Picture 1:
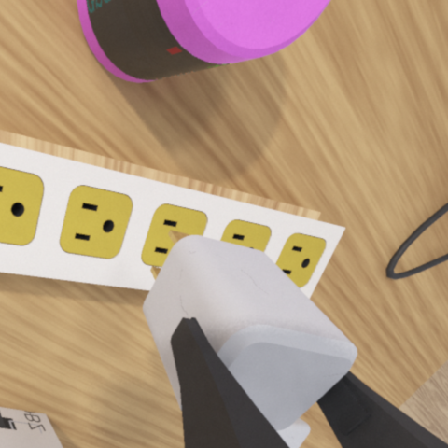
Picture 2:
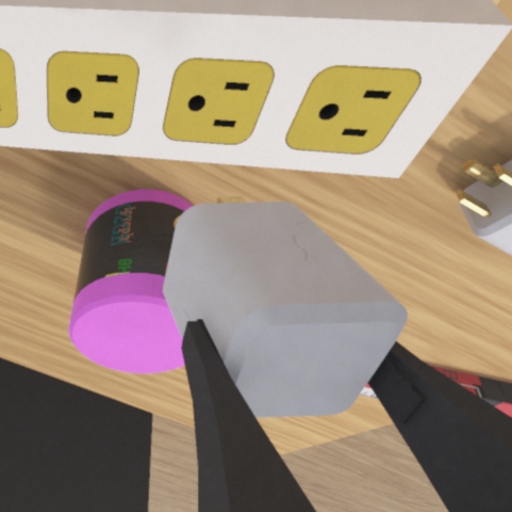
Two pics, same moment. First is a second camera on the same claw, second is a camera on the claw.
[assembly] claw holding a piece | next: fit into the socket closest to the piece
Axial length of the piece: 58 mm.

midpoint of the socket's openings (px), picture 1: [96, 224]
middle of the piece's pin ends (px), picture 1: [183, 255]
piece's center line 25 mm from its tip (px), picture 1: [211, 300]
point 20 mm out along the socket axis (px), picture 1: [117, 233]
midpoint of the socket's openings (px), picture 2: [214, 104]
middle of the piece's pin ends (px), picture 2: [203, 221]
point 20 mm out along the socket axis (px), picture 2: [216, 139]
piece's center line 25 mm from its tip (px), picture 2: [237, 271]
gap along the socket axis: 56.2 mm
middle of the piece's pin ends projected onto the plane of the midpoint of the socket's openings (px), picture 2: [201, 107]
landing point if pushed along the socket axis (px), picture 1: [105, 222]
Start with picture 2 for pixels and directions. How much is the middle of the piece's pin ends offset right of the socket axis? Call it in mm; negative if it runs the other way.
-4.3
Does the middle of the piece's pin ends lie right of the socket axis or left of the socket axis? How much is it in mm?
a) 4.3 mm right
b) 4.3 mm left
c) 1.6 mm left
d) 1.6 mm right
b
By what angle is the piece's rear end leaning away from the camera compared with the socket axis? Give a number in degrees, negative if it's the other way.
-12
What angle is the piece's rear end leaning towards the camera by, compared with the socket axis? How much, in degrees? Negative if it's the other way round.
12
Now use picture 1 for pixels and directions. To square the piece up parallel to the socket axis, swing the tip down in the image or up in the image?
down
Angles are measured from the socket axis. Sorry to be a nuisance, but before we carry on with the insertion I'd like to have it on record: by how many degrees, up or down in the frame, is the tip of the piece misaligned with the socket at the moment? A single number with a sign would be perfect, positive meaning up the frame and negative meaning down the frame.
+18°
